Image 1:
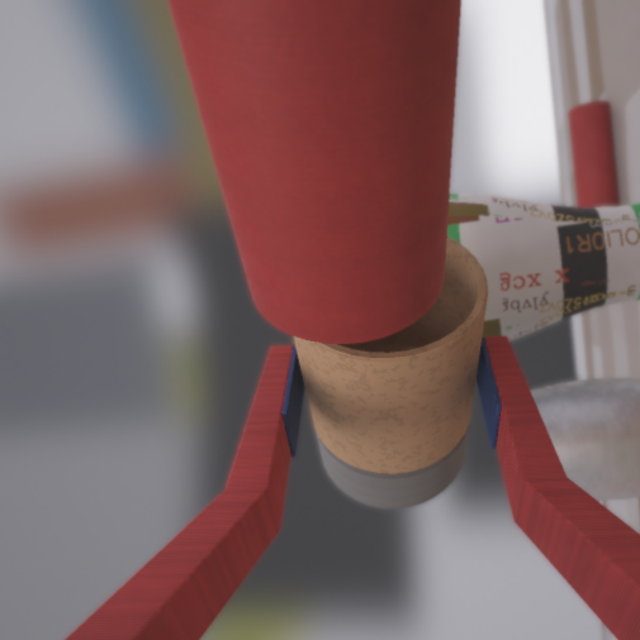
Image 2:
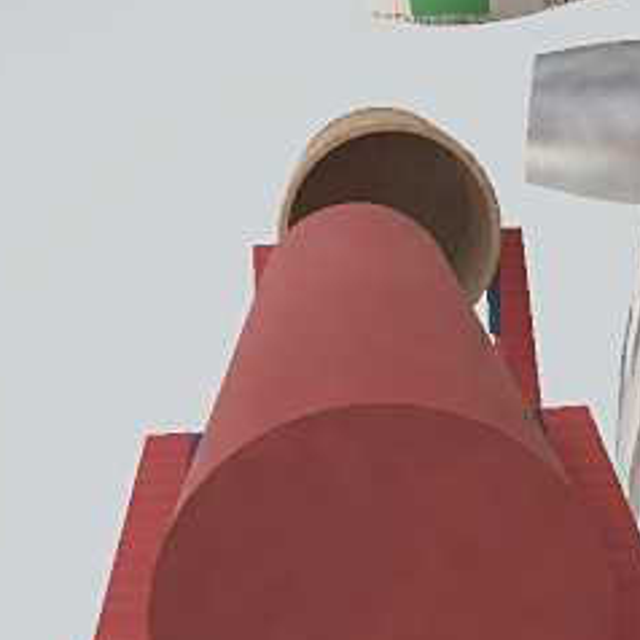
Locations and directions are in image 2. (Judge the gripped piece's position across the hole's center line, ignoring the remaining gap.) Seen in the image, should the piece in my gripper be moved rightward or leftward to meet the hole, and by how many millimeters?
Rightward, 4.7 mm

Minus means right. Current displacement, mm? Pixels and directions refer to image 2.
4.7 mm

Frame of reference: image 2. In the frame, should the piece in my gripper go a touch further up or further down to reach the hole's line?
up

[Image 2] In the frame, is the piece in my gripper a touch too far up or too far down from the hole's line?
down
